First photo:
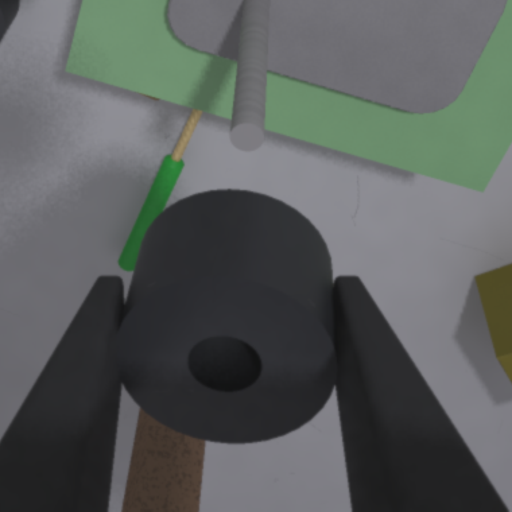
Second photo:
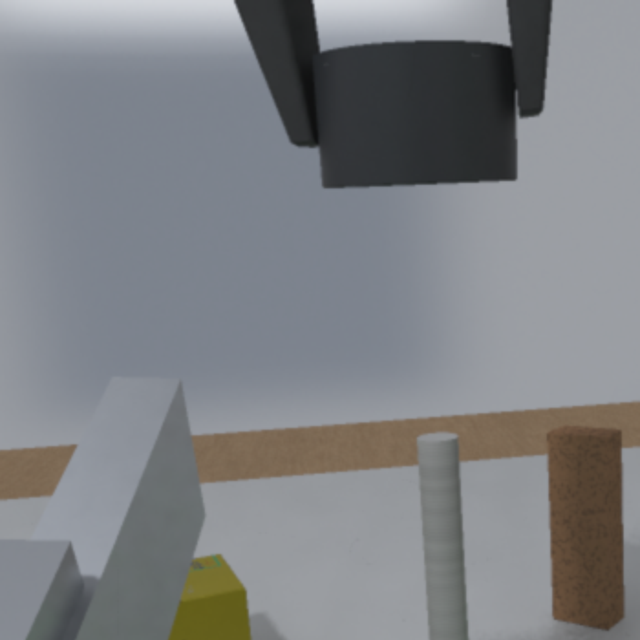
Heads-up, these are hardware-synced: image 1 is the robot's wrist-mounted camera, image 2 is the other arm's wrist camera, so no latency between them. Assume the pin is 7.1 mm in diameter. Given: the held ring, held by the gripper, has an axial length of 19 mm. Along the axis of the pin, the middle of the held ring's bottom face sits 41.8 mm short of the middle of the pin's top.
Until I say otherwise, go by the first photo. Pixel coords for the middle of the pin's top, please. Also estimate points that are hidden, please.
x=246, y=137
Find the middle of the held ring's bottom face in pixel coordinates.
x=234, y=268
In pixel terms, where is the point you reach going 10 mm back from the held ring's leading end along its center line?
x=229, y=315
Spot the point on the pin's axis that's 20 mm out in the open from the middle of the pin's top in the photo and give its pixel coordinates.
x=242, y=202
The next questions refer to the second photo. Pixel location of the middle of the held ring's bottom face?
x=420, y=184
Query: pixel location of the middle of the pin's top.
x=437, y=436
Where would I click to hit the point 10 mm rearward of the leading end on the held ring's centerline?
x=417, y=117
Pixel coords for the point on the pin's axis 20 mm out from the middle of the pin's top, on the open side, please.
x=430, y=320
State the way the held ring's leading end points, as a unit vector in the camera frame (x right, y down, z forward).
[0.04, 0.96, 0.27]
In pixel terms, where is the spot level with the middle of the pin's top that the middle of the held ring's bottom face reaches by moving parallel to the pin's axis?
x=435, y=443
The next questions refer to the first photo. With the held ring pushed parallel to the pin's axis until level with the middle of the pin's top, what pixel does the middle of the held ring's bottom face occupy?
x=246, y=115
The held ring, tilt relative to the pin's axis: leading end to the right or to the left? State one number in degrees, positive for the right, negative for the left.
1
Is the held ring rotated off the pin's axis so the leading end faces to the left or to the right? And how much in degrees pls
1 degree right
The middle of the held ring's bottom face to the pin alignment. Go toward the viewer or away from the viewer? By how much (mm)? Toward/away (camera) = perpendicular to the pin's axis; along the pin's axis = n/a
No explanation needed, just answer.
5.3 mm away
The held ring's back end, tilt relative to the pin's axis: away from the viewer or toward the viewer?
Toward
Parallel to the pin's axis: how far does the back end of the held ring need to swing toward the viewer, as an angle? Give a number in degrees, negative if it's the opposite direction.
-3
